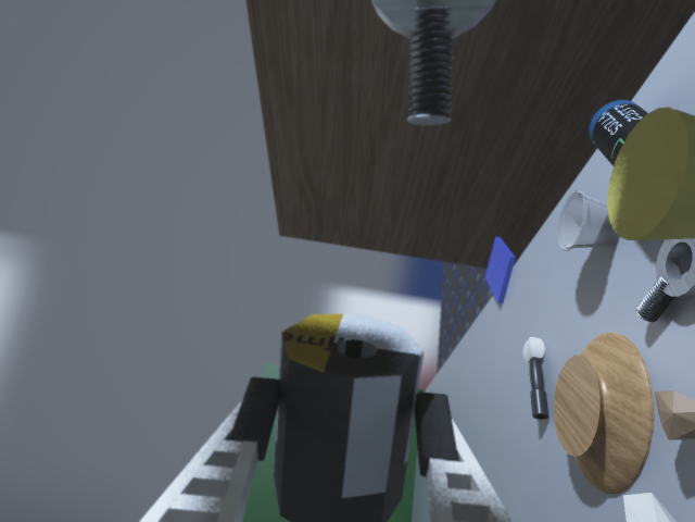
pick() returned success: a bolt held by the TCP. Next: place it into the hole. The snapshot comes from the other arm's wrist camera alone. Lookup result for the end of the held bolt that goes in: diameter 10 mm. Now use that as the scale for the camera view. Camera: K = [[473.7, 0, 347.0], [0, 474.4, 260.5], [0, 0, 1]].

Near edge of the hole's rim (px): (354, 356)
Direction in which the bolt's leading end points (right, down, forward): [-0.02, 0.99, 0.13]
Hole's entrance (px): (356, 347)
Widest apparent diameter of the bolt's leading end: 43 px
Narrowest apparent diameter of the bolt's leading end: 7 px
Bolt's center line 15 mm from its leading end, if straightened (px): (438, 49)
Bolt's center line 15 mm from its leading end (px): (431, 51)
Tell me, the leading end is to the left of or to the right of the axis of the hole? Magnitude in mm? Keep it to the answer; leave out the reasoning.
11.1 mm right
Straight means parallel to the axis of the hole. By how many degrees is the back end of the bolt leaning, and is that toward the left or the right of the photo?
4.8°, toward the left.
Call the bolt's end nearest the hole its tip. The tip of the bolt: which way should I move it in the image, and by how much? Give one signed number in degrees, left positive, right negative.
4.8°
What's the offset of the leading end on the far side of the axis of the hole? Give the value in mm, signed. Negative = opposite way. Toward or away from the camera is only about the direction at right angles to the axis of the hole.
-6.3
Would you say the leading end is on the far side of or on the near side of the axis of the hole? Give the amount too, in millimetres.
6.3 mm to the near side
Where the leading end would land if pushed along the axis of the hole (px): (396, 363)
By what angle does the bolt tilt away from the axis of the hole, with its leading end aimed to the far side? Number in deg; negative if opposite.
-9.1
